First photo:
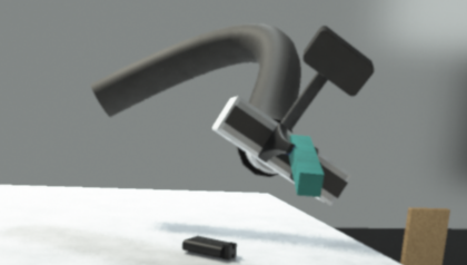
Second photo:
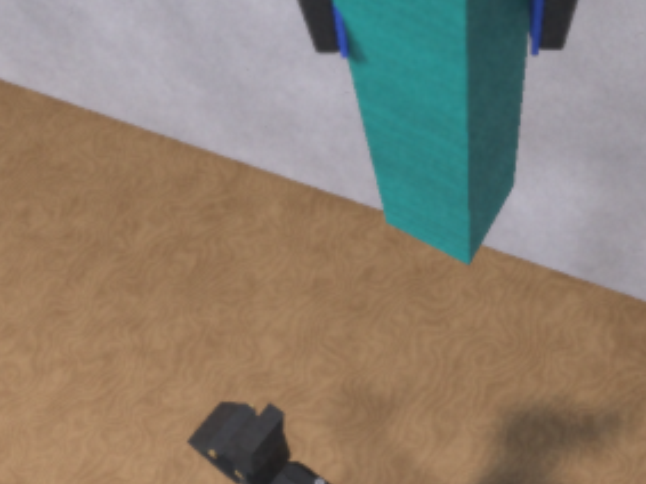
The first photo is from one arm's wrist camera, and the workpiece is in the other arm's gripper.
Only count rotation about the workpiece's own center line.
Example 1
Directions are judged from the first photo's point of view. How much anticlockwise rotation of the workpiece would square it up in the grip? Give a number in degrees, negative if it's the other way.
-29
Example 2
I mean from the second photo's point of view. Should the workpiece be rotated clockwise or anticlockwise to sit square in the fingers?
Anticlockwise
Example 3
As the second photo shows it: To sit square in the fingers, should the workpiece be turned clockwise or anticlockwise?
Anticlockwise
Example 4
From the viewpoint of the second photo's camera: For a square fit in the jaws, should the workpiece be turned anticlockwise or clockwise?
Anticlockwise
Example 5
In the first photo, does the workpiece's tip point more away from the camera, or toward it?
Toward
